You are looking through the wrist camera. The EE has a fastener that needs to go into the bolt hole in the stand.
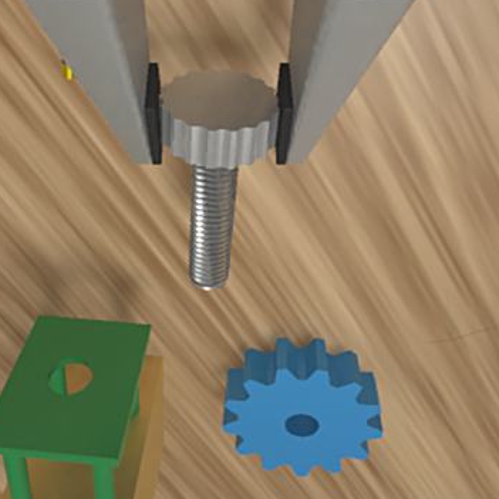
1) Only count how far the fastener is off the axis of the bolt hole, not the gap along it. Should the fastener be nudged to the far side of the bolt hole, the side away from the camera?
No
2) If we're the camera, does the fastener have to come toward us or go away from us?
toward us
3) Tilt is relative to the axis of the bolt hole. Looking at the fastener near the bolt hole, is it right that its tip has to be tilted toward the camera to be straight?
Yes
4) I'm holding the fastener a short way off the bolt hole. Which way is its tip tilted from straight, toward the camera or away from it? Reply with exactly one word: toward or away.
away
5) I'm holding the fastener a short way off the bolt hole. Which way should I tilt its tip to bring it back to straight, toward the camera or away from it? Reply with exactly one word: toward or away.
toward
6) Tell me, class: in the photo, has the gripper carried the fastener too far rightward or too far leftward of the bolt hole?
It has carried it too far rightward.
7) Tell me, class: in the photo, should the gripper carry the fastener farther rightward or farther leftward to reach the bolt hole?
It should carry it farther leftward.
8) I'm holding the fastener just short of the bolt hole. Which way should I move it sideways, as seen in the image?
Left.
